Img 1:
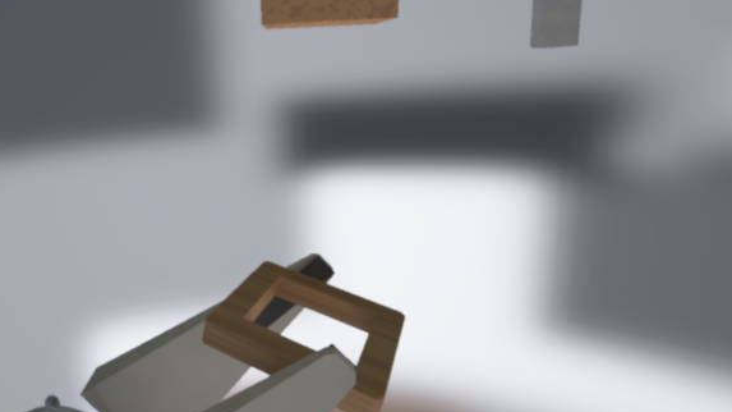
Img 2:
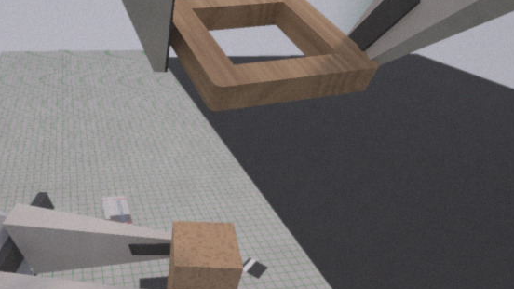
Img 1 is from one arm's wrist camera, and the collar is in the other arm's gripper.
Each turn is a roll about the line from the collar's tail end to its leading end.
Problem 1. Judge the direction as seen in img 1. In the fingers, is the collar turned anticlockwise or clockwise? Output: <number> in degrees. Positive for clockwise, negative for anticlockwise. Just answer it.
+18.1
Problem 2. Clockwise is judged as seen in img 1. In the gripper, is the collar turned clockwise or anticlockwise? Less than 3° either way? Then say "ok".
clockwise
